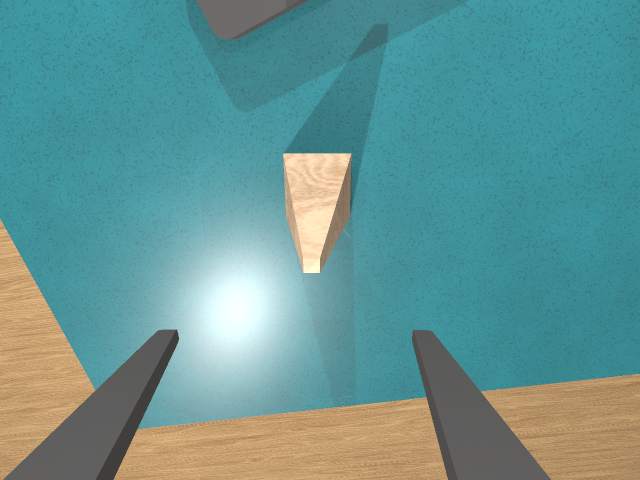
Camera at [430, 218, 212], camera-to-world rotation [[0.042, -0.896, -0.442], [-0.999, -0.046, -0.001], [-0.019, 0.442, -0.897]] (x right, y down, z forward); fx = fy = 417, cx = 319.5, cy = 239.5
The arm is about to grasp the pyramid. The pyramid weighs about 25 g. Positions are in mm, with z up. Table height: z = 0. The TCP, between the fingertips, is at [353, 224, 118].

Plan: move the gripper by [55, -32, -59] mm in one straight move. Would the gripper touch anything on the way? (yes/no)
no

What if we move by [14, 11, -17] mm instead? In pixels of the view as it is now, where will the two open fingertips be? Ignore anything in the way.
[154, 262] and [372, 261]

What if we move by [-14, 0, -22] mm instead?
[202, 326] and [395, 327]
